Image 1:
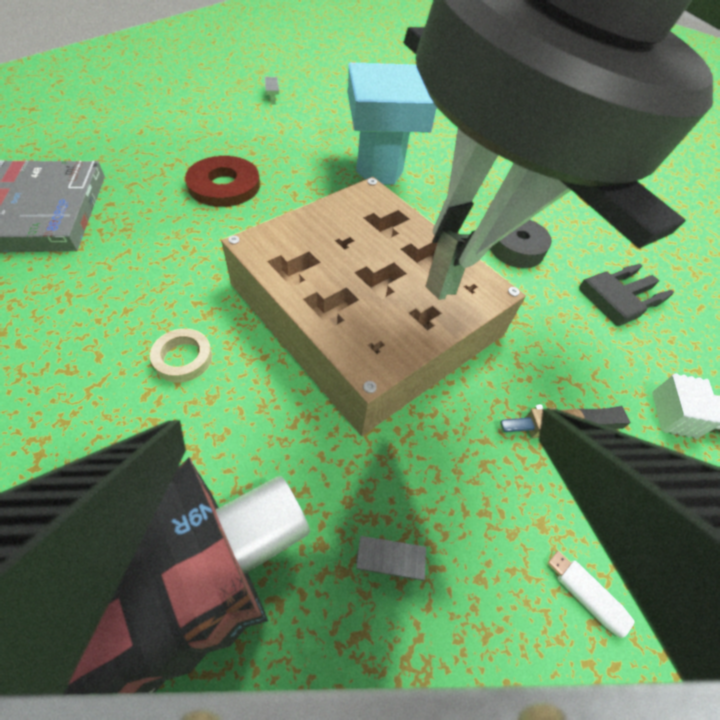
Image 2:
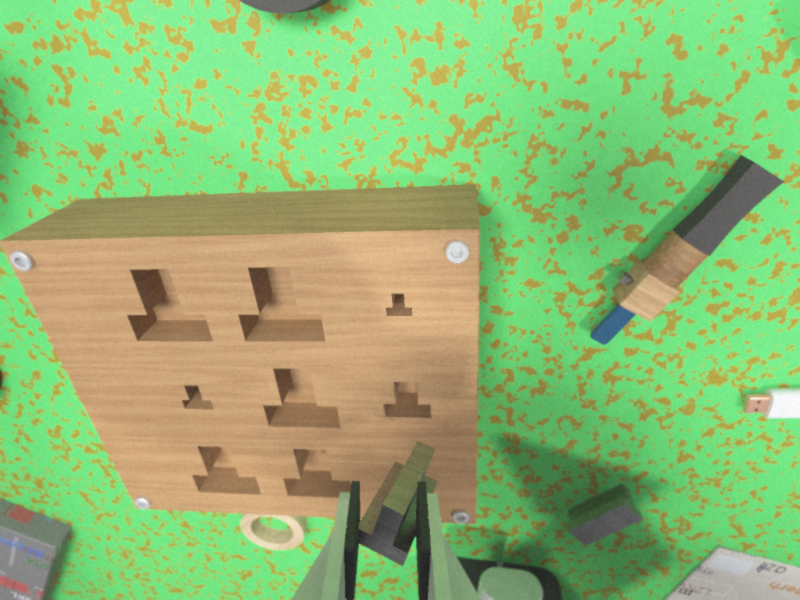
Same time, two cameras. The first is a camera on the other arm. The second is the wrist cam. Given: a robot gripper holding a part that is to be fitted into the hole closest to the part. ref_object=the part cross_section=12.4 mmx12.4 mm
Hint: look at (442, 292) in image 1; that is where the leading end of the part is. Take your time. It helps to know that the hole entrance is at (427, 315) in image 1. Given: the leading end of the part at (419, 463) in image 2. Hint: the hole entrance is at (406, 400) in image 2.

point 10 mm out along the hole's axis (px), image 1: (431, 302)
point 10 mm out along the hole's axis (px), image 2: (403, 424)
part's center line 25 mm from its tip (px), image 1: (459, 241)
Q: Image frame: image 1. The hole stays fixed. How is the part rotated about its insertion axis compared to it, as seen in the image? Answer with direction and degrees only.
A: clockwise 18 degrees
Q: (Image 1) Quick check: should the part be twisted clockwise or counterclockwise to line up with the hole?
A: counterclockwise
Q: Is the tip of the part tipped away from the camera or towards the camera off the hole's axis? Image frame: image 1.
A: towards
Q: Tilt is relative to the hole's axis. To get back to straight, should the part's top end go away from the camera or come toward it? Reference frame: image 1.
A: Toward
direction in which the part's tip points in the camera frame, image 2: [0.30, -0.23, 0.92]
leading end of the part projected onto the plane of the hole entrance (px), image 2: (424, 405)
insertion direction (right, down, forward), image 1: [-0.07, 0.57, 0.82]
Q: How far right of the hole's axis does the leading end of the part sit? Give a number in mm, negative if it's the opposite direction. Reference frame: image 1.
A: 3
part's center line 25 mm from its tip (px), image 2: (388, 524)
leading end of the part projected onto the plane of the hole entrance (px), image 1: (432, 323)
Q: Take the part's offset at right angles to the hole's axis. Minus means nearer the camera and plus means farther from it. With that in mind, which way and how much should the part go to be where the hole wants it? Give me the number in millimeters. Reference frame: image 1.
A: +4 mm
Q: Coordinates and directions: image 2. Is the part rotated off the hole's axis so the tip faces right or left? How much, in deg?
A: right, 13°
